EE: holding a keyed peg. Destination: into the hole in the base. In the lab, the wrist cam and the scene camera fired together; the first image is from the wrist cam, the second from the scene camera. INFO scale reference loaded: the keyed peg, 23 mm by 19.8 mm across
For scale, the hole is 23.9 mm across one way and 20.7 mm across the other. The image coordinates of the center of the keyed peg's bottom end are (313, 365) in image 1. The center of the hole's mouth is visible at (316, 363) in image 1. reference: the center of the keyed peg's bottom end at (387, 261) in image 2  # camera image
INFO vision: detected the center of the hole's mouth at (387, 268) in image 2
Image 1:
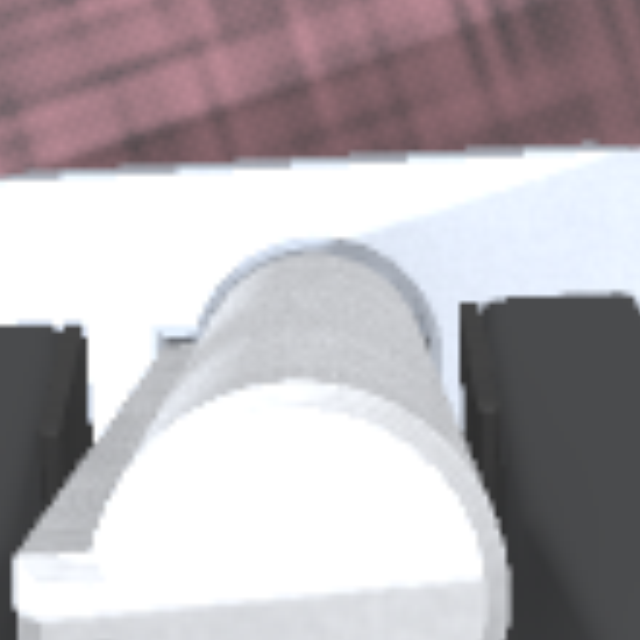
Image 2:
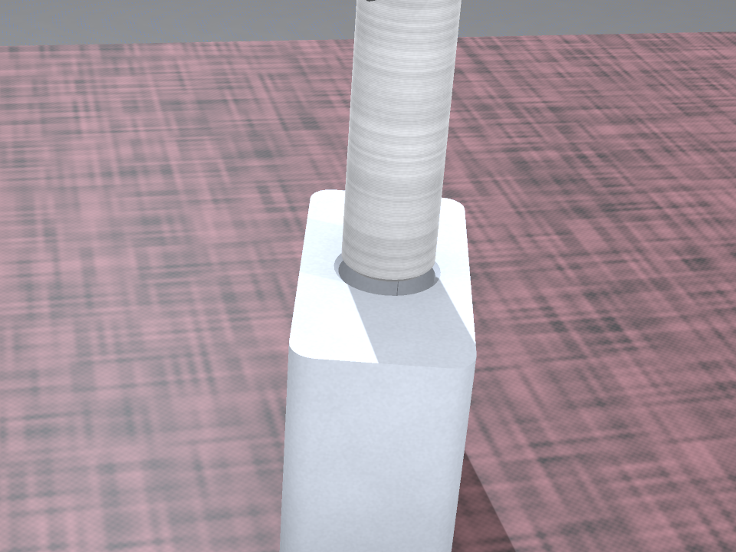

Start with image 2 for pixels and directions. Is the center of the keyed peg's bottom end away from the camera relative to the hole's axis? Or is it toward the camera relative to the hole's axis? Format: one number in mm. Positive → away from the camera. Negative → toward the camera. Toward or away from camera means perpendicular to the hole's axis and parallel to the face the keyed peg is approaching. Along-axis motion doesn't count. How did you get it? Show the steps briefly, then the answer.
Tip at (387, 261), hole at (387, 268)
Gap along the axis ≈ 1.6 mm
Pushed straight in, it lands at (387, 267)
Its miss has a component of 0.6 px away from the camera
Scale that way ≈ 2.3 px/mm
Offset = 0.6 / 2.3 = 0.3 mm
=> 0.3

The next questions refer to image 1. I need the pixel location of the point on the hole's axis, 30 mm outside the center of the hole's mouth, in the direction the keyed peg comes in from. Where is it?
(314, 401)

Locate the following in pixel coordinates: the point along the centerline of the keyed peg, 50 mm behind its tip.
(308, 440)

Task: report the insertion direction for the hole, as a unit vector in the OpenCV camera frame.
[-0.04, 0.10, 0.99]

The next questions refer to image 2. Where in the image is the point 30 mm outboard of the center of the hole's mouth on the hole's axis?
(398, 138)

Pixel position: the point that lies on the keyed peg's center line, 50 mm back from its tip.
(406, 34)

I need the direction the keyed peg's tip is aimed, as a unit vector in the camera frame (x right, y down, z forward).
[-0.06, 0.87, 0.49]

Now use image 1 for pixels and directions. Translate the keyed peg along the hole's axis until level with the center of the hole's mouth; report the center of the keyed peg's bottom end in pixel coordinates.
(313, 363)
